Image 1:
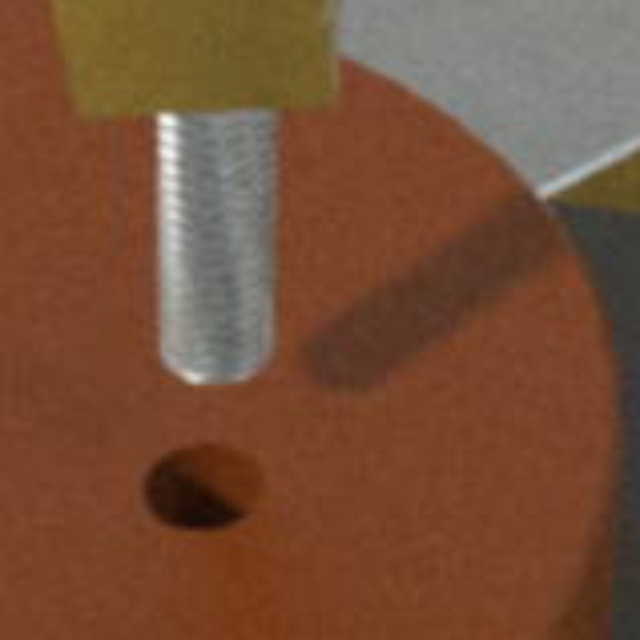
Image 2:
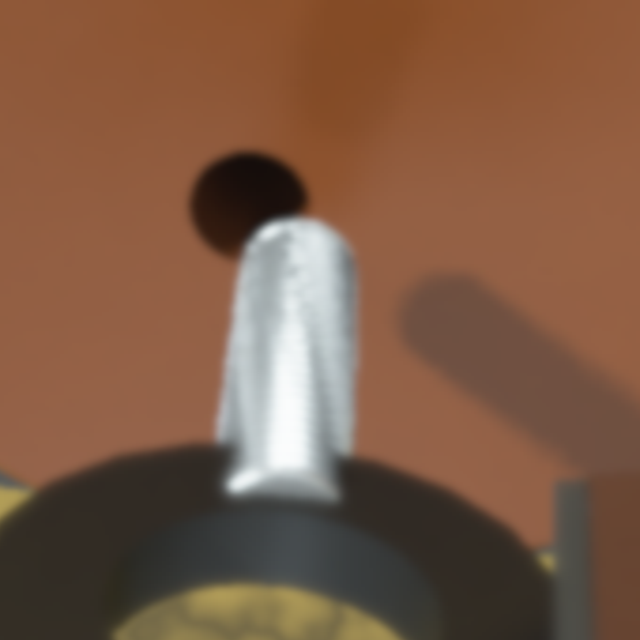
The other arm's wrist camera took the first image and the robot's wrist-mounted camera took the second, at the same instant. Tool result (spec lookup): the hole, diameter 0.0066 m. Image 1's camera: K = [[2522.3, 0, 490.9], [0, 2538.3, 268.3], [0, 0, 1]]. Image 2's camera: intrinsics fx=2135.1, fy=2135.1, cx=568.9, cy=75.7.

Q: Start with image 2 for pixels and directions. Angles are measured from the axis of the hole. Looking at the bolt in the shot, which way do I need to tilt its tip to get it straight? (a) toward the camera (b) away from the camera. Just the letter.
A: b
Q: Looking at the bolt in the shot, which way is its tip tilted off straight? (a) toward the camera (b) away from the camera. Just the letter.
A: a
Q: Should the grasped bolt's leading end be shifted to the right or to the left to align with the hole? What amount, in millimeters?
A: Left, 3.3 mm
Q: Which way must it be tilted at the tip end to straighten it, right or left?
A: right
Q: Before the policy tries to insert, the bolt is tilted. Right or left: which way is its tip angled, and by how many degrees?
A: Left, 3 degrees
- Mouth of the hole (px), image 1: (203, 486)
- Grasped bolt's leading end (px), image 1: (215, 351)
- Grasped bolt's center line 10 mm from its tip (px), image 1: (216, 201)
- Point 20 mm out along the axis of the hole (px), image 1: (176, 198)
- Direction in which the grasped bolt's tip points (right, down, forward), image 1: [-0.07, 0.78, 0.62]
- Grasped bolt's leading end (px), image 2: (299, 269)
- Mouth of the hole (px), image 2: (249, 207)
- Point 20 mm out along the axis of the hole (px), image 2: (206, 369)
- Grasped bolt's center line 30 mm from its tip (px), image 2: (271, 624)
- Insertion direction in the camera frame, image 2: [-0.04, -0.31, 0.95]
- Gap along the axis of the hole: 7.0 mm
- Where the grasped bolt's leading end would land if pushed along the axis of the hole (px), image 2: (309, 218)
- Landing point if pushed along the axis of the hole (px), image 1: (223, 445)
